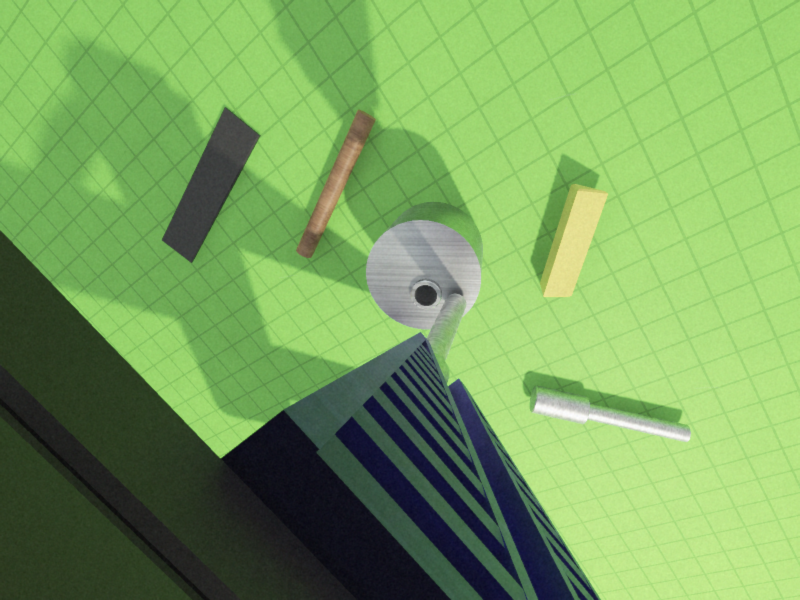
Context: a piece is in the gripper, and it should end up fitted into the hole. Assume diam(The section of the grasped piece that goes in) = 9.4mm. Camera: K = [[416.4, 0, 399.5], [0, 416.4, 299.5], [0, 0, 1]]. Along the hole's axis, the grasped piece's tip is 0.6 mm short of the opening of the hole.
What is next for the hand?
Swing the piece's back end 5° right and 2° towards the camera, pivoting on its tip. Shift the piece 13.6 mm left. Then push it straight in.
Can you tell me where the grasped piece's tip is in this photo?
(455, 303)
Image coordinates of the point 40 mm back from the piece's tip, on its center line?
(435, 349)
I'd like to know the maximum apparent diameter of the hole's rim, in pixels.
23 px
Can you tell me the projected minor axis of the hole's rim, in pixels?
21 px
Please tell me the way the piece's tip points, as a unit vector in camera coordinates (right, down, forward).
[0.30, -0.40, 0.87]
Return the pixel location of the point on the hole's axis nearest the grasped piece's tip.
(425, 296)
